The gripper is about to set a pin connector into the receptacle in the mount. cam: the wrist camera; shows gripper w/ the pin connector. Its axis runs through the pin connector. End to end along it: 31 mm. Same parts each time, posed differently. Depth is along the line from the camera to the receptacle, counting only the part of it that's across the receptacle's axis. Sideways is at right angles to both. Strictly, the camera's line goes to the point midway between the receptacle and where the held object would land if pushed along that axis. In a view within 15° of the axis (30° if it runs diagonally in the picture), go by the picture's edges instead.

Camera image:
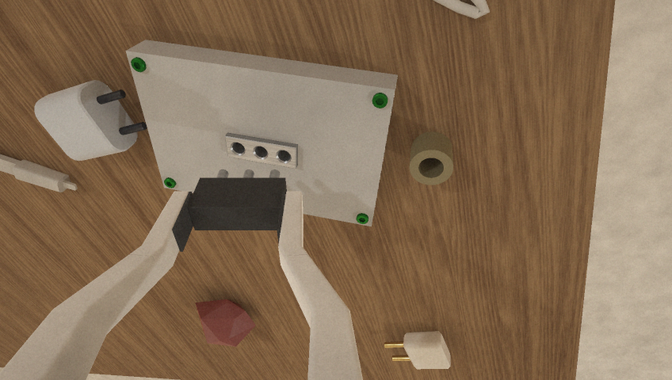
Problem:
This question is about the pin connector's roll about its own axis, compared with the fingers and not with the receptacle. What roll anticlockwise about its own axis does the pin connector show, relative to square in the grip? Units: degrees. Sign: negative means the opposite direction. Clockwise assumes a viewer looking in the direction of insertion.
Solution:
0
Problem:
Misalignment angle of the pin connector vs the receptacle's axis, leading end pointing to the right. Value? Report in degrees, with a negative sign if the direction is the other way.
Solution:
-10
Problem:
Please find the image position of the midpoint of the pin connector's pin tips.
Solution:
(249, 173)
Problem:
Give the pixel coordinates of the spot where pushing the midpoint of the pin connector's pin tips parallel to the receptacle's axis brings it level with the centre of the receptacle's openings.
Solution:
(261, 153)
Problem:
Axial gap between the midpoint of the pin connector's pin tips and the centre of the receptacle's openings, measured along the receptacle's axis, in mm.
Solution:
17.1 mm

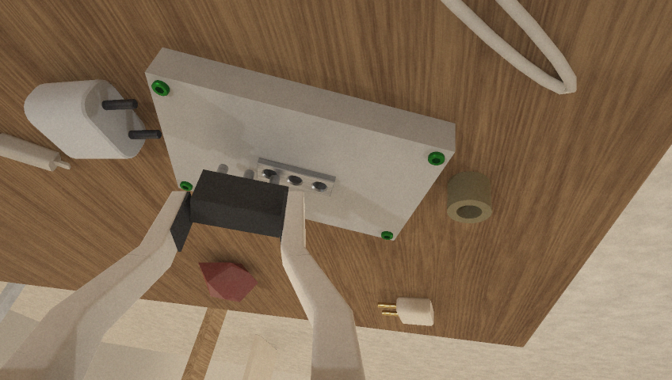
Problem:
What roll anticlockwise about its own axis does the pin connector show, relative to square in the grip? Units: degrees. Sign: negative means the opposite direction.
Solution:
-15
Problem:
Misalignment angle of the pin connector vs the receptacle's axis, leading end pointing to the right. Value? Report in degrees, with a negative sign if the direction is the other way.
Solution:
-5
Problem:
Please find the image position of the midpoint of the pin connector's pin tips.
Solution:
(249, 173)
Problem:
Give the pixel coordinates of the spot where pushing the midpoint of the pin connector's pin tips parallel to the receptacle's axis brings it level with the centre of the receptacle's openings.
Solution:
(250, 169)
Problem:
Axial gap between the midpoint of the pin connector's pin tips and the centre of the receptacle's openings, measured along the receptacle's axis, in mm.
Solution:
2.1 mm

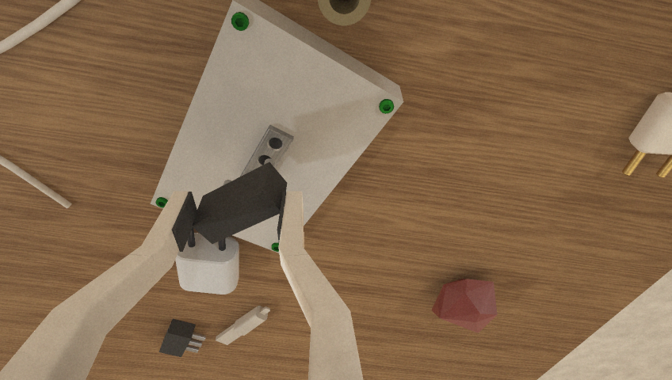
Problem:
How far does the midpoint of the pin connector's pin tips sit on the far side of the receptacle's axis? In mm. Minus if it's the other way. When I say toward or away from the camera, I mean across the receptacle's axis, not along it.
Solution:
-0.3
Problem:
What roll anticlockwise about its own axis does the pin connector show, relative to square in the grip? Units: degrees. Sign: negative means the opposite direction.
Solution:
30
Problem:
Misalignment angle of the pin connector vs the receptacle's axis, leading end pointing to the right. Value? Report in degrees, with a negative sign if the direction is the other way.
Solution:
0
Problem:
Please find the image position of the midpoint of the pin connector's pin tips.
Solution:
(248, 173)
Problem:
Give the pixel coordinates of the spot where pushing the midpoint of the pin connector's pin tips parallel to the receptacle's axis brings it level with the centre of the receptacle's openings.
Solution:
(253, 157)
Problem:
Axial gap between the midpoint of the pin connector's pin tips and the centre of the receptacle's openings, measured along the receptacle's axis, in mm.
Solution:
12.3 mm
